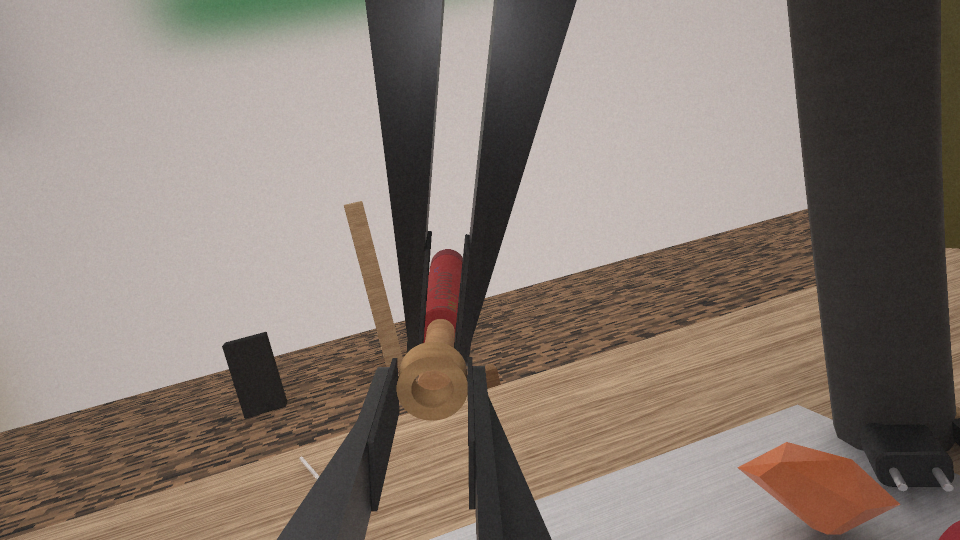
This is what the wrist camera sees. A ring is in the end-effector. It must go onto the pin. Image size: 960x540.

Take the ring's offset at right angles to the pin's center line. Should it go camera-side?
No.

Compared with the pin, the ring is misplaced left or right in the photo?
Left
